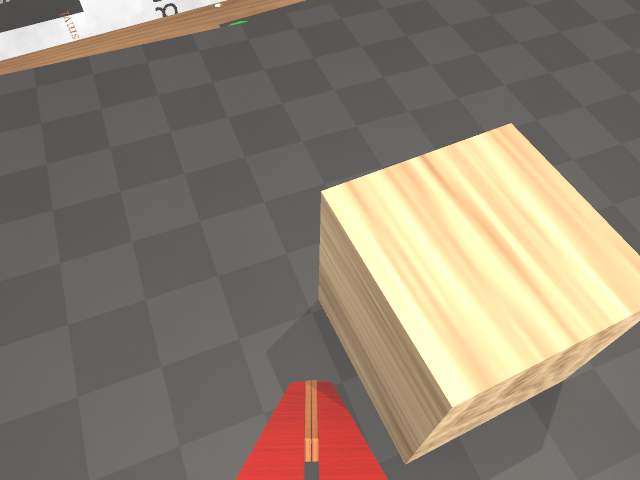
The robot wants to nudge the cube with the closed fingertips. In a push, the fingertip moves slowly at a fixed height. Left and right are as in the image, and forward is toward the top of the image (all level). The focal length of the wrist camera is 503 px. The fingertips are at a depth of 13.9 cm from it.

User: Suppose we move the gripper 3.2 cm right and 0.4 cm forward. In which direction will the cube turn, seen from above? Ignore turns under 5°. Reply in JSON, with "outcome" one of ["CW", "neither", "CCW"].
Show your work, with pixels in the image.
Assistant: The push goes from (311, 389) to (425, 374).
In the image, it goes mostly right.
The center of mass is at (457, 296). Projected to the push's height, it's at (443, 323).
The push's line passes below the center of mass.
Pushing right, below the center of mass, turns it counterclockwise.
Answer: {"outcome": "CCW"}
